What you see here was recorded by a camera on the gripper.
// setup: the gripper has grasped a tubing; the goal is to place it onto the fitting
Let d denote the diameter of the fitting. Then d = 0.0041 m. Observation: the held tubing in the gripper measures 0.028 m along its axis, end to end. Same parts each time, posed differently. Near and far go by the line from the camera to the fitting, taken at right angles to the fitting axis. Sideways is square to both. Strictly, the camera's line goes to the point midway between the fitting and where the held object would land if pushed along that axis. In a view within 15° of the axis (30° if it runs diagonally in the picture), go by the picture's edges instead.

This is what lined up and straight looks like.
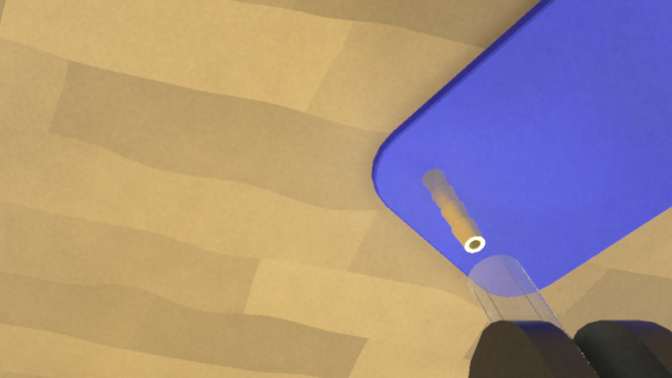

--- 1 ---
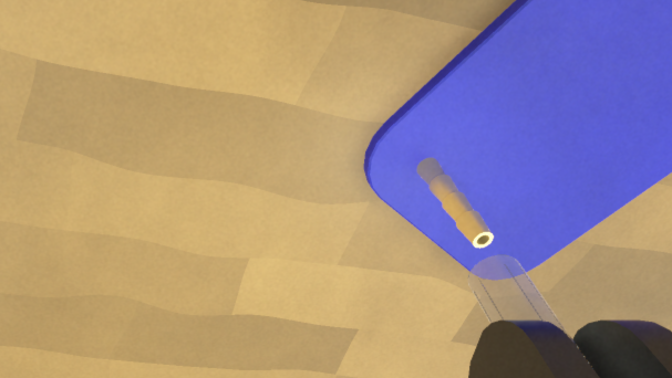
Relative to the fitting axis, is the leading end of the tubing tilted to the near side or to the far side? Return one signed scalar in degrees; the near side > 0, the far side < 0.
-6
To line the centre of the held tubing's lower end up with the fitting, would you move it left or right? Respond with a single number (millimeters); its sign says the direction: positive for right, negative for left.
1.8
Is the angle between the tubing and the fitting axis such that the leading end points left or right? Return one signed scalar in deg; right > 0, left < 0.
3
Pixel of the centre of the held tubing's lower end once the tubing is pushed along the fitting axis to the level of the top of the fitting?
(478, 253)
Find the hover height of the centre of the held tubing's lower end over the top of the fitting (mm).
5.2

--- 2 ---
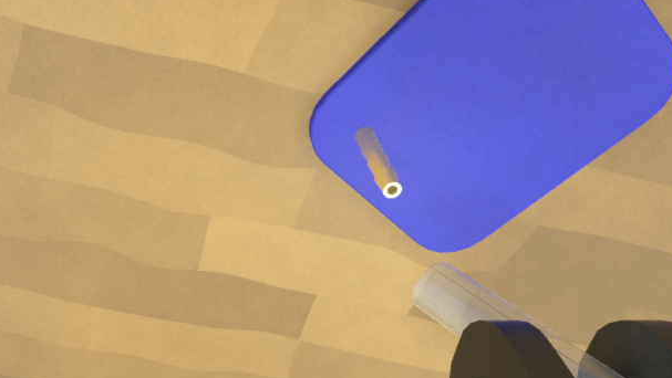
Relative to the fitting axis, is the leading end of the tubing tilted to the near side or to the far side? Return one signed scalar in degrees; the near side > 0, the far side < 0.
18
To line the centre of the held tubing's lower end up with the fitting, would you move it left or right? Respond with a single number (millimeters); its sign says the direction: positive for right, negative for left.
1.3
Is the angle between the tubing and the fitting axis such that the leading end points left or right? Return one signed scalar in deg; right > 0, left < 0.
-26
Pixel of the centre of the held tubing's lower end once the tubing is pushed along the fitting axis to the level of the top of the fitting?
(389, 200)
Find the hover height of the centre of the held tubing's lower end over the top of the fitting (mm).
24.7

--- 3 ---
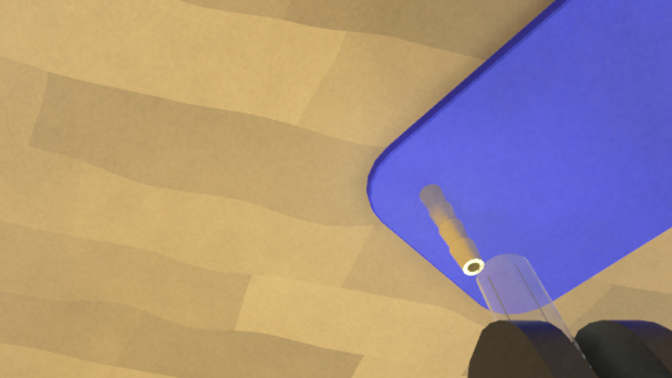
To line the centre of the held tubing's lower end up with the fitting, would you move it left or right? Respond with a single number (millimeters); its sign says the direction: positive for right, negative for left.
-3.2
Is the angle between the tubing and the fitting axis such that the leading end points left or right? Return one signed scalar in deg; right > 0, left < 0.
3
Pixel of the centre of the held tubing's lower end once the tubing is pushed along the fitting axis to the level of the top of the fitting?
(498, 265)
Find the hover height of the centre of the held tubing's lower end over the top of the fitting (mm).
1.8

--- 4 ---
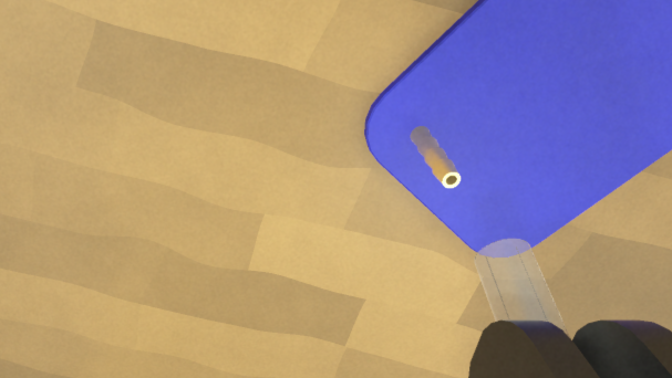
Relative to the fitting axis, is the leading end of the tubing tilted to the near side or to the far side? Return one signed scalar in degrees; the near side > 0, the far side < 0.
17
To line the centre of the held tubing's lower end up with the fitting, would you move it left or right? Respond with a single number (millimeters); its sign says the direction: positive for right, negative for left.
0.1
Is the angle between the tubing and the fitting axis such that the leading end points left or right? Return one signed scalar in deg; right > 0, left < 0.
10
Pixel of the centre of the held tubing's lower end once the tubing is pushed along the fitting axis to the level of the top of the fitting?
(451, 181)
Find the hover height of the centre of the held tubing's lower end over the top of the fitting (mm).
25.8

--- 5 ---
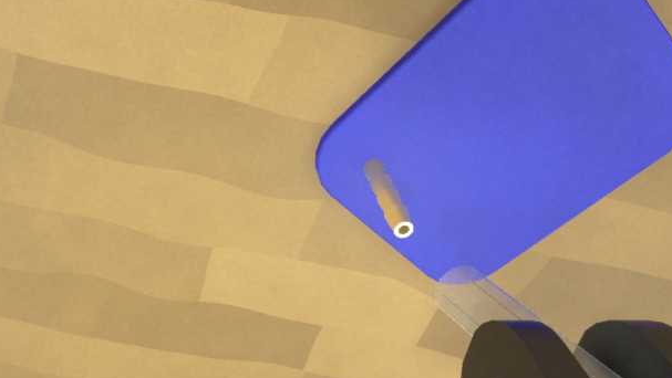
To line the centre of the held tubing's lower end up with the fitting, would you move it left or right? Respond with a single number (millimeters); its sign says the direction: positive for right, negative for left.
-3.1
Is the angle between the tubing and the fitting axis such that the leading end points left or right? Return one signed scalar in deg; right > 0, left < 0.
-17
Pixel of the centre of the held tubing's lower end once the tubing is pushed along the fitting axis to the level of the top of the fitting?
(428, 236)
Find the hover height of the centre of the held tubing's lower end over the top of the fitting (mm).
13.9

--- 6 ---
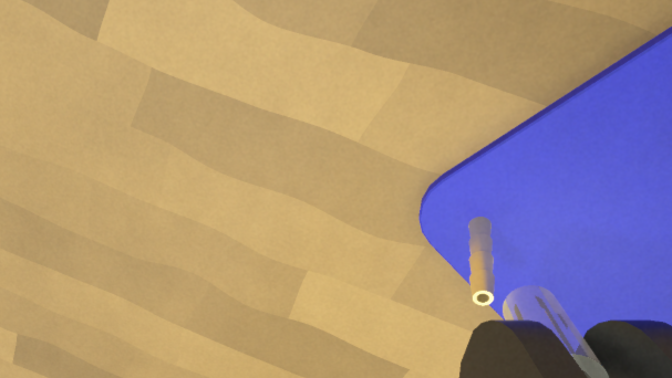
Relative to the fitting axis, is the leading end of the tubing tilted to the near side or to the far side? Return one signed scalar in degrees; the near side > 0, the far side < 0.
-21
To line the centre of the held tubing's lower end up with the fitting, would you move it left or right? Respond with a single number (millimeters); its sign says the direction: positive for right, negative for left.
-6.8
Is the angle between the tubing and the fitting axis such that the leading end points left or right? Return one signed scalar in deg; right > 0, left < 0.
-6
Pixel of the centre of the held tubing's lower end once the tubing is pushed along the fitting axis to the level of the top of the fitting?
(528, 294)
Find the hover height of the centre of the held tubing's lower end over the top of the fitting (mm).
3.5
